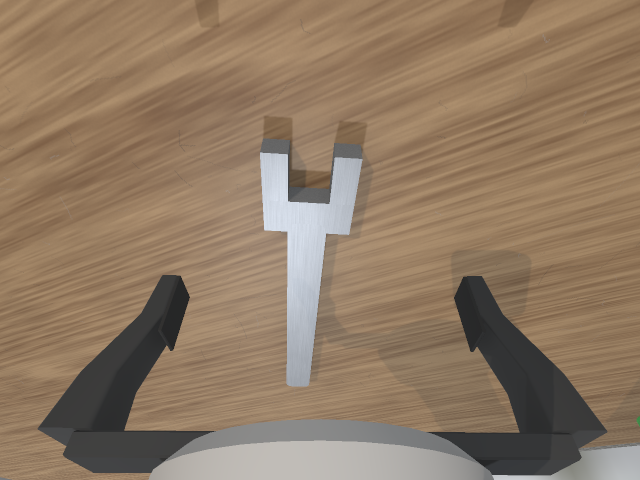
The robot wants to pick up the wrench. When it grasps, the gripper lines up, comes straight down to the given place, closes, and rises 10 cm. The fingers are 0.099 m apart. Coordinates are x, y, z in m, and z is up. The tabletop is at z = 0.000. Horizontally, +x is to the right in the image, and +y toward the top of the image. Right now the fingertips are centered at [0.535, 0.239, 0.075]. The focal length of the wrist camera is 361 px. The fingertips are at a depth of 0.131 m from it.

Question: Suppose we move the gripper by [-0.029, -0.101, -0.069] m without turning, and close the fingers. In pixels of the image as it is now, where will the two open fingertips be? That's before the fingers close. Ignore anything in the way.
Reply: [209, 295] and [351, 296]

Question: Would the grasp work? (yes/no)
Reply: yes
